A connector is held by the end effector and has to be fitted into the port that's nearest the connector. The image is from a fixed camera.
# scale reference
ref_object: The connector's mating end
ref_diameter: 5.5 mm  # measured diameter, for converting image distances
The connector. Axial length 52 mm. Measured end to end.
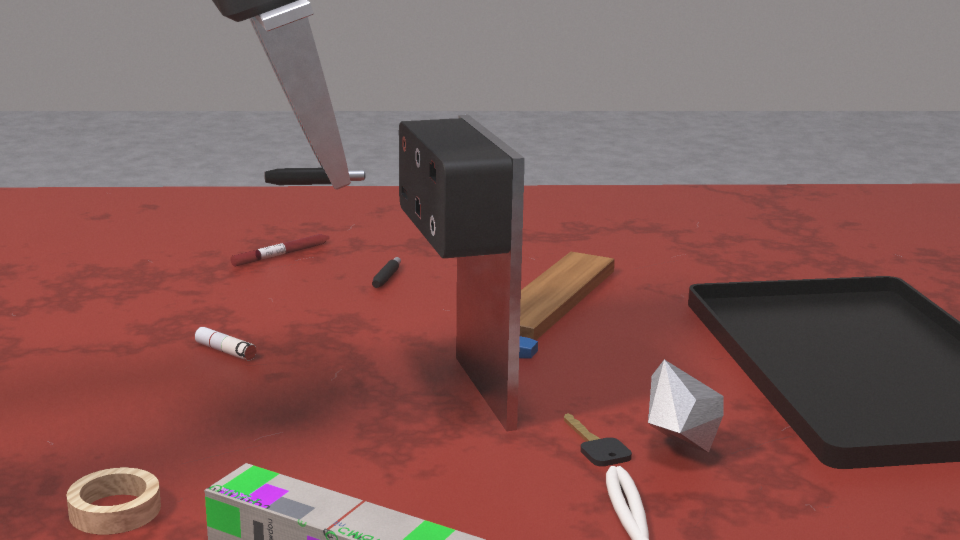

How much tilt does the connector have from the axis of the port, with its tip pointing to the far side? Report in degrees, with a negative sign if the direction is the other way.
-3
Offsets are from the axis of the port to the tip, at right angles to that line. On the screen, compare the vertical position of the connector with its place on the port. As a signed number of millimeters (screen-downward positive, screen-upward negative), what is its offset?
+7.5 mm
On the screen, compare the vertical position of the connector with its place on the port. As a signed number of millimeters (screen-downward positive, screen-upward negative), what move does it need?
-7.5 mm
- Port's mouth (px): (417, 157)
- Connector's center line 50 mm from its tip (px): (268, 177)
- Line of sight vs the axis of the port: 76°
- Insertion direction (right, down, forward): [0.96, -0.08, 0.28]
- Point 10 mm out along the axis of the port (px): (399, 158)
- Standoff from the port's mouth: 29.1 mm
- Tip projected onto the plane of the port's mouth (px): (418, 171)
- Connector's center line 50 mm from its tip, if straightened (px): (268, 181)
